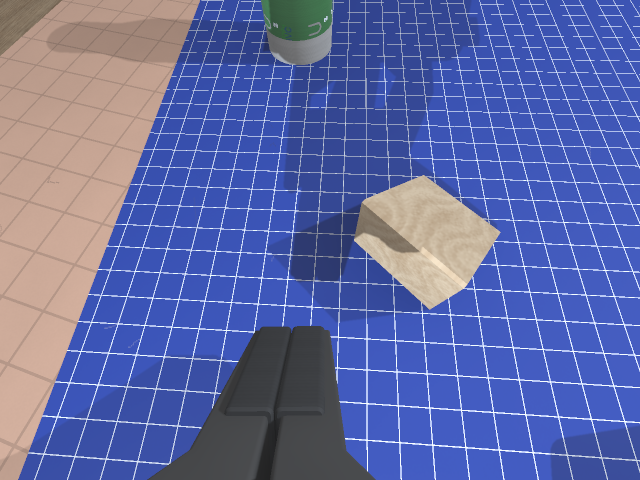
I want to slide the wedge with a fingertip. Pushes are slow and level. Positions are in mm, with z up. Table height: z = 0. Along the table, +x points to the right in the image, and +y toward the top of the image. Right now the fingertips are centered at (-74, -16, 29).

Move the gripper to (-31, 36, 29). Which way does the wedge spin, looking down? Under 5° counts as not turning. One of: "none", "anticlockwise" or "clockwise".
clockwise

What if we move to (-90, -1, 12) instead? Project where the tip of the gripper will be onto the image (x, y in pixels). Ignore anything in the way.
(254, 318)
